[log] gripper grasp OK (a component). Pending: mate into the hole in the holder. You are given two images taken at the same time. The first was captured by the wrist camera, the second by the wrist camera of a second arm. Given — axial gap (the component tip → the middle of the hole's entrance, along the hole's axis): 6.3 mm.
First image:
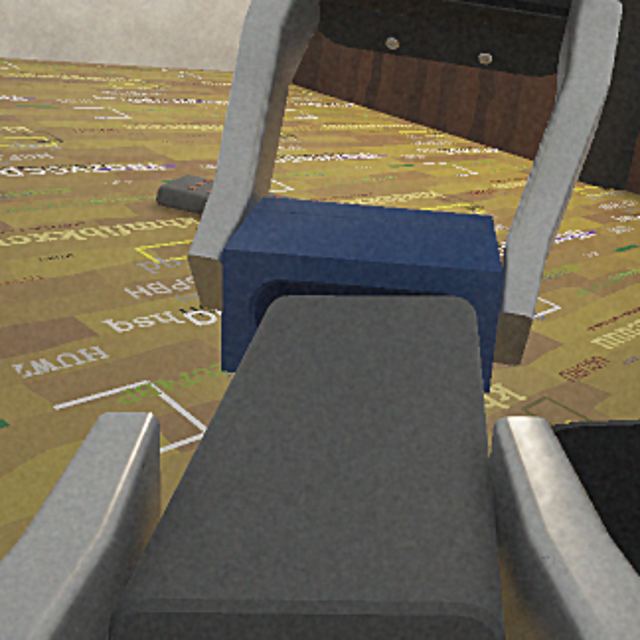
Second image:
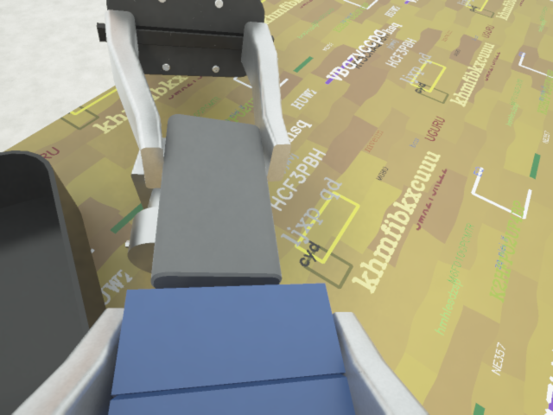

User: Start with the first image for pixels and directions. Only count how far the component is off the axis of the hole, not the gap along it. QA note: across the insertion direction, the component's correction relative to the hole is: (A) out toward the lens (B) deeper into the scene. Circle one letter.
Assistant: B
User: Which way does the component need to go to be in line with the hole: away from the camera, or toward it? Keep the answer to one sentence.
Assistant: It needs to go away from the camera.
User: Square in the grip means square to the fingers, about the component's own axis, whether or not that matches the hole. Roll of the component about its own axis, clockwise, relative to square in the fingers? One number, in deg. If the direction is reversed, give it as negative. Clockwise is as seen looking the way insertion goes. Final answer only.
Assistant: -5
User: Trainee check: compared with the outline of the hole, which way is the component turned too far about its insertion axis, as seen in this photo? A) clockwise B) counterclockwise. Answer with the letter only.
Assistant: B
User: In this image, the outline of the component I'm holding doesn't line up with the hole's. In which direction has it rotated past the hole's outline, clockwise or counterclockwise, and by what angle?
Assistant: Counterclockwise, 5°.
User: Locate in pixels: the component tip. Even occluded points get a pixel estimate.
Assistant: (371, 322)
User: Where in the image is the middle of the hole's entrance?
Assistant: (359, 322)
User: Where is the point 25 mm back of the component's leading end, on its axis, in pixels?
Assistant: (359, 383)
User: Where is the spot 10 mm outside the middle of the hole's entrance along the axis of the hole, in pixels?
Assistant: (353, 344)
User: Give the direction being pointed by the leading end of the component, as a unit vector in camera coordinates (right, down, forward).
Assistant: [0.02, -0.25, 0.97]
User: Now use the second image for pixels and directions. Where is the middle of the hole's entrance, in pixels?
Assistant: (228, 305)
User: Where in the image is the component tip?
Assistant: (219, 284)
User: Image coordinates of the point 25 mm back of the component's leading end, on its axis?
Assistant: (217, 224)
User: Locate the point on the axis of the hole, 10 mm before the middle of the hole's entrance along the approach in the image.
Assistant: (227, 278)
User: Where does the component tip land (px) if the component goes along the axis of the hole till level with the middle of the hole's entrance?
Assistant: (219, 301)
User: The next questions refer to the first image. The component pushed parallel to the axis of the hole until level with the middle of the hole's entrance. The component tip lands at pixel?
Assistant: (374, 309)
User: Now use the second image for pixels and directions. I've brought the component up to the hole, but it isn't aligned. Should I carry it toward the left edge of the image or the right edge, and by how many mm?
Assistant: The right edge, 2.9 mm
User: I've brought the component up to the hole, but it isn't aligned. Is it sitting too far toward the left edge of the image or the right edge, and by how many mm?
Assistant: The left edge, 2.9 mm
